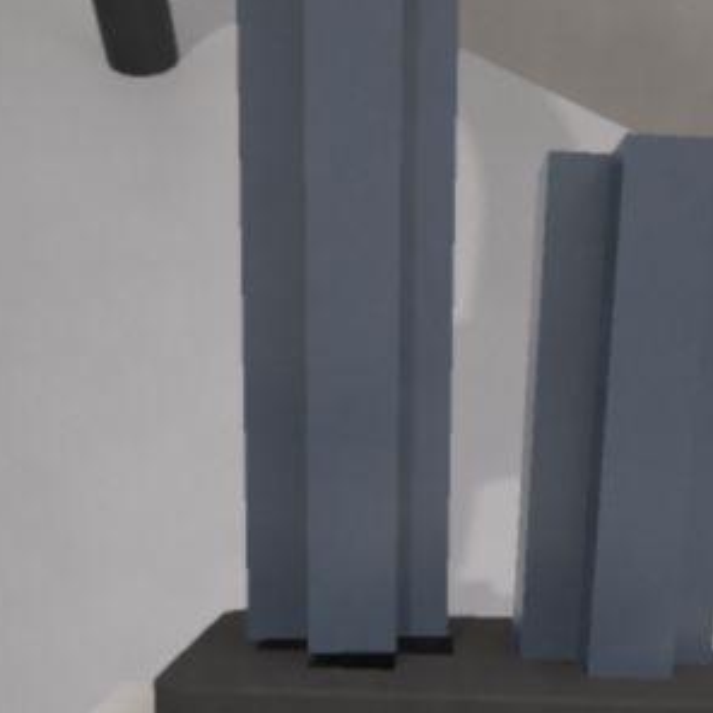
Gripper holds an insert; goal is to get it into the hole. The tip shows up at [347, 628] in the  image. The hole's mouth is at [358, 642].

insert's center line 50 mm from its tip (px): [347, 321]
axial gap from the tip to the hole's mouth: 2.8 mm
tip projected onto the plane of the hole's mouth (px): [346, 644]
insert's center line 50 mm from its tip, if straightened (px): [353, 321]

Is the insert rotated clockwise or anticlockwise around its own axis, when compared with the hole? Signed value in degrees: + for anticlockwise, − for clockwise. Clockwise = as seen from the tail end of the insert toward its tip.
+8

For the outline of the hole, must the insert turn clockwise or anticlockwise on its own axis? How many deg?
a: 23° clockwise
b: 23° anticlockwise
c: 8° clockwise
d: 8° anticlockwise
c

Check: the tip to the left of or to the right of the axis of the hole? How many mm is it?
left, 2.0 mm

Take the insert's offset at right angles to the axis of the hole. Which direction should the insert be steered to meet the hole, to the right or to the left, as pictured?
It should be steered to the right.

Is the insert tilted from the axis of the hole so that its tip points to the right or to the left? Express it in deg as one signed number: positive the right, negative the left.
+1

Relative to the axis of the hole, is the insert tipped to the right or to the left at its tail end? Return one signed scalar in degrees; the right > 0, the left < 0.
-1

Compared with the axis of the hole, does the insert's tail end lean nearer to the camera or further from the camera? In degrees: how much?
further, 1°

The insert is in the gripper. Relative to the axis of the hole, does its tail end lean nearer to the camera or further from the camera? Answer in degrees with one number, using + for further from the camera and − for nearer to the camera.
+1
